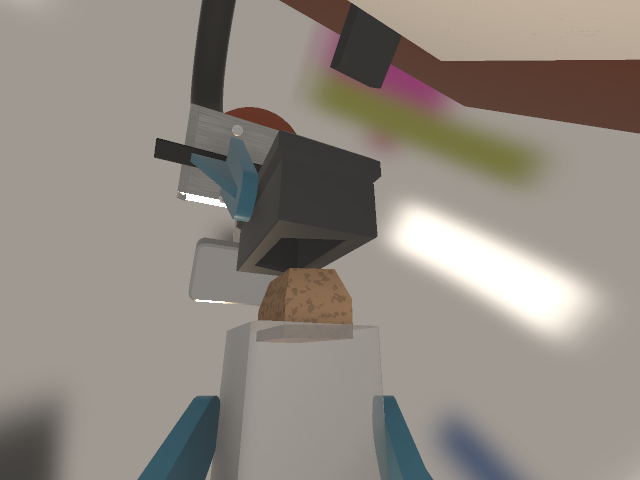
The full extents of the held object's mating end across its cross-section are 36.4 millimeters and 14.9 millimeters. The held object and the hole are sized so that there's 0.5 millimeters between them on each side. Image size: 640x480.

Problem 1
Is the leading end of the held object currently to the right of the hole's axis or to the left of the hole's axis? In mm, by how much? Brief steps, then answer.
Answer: Leading end at [296, 277], hole at [294, 257]
Gap along the axis ≈ 6.2 mm
Pushed straight in, it lands at [297, 257]
Its miss has a component of 2.8 px right
Scale that way ≈ 3.35 px/mm
Offset = 2.8 / 3.35 = 0.8 mm
=> right, 0.8 mm
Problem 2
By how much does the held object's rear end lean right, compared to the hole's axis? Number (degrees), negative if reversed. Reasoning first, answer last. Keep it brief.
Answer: Leading end at [296, 277]
30 mm back along its center line: [293, 392]
If it were straight, that would be at [293, 392]
The difference has a component of 0.0 px left
At about 3.92 px/mm, that's 0.0 / 3.92 = 0.0 mm
Its rear end leans asin(0.0 / 30) = 0° that way
=> 0
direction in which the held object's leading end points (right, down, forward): [0.00, -0.93, 0.36]
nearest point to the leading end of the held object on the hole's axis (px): [293, 277]
